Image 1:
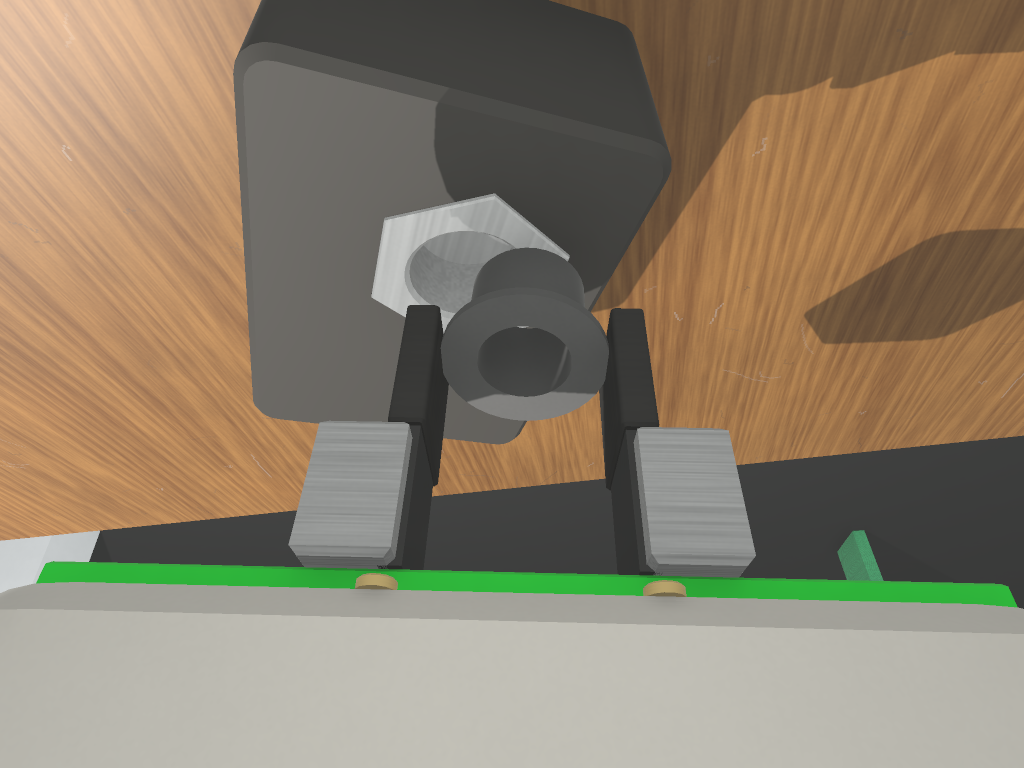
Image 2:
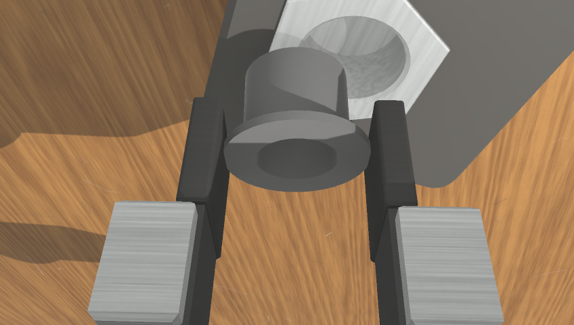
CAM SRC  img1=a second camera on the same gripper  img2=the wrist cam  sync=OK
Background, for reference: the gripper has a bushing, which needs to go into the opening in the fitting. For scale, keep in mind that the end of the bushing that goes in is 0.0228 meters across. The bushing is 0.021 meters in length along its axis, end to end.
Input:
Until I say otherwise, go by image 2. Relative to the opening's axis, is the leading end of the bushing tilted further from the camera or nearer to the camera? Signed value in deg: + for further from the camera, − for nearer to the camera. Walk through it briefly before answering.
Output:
Leading end at (295, 80)
20 mm back along its center line: (296, 157)
If it were straight, that would be at (288, 147)
The difference has a component of 11.1 px further from the camera
At about 3.12 px/mm, that's 11.1 / 3.12 = 3.6 mm
Its tail end leans asin(3.6 / 20) = 10° that way, so its leading end points nearer to the camera
Answer: -10
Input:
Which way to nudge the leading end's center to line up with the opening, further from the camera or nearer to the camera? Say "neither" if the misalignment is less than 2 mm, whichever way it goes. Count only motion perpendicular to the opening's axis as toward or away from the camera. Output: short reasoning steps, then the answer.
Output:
Image 2: leading end at (295, 80), opening at (352, 63)
Image 1: leading end at (528, 295), opening at (467, 279)
Let g be the gap along the axis, d the offset away from image 2's camera, and s the offset to the right in image 2
s ≈ -12.6 mm
In image 2 it looks 3.7 mm out along the axis: 0.65 g + 0.76 d + 0.06 s = 3.7
In image 1 it looks 3.1 mm out along the axis: 0.71 g - 0.7 d + 0.05 s = 3.1
Solving: g = 6.0 mm, d = 0.7 mm
Answer: neither
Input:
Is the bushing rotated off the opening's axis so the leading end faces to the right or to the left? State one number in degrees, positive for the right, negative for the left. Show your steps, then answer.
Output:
Leading end at (295, 80)
20 mm back along its center line: (296, 157)
If it were straight, that would be at (288, 147)
The difference has a component of 8.7 px to the right
At about 4.83 px/mm, that's 8.7 / 4.83 = 1.8 mm
Its tail end leans asin(1.8 / 20) = 5° that way, so its leading end points to the left
Answer: -5
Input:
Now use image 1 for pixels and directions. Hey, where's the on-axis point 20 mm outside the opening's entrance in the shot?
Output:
(467, 353)
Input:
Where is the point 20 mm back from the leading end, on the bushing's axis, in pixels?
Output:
(524, 361)
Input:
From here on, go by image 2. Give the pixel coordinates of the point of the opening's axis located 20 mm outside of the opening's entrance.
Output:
(350, 127)
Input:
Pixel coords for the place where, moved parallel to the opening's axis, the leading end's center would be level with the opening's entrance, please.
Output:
(297, 63)
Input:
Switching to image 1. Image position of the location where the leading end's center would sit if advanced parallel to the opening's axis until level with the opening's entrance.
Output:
(527, 275)
